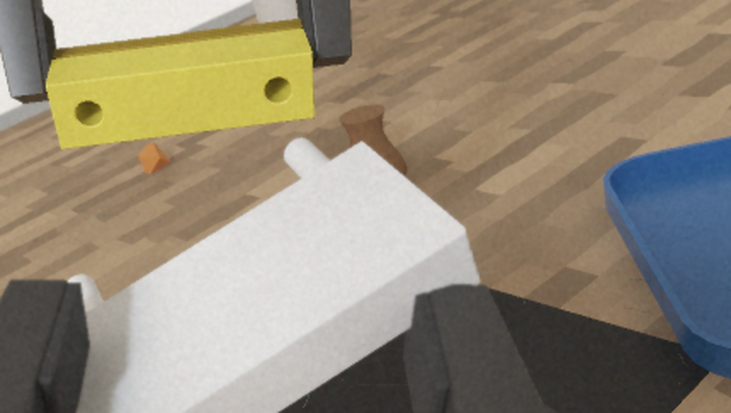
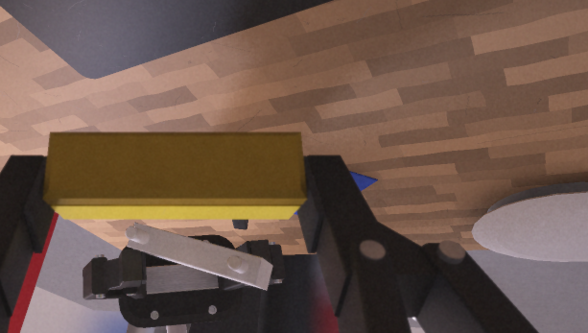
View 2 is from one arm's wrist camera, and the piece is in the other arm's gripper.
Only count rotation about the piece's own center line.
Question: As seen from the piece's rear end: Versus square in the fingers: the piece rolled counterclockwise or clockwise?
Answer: Counterclockwise
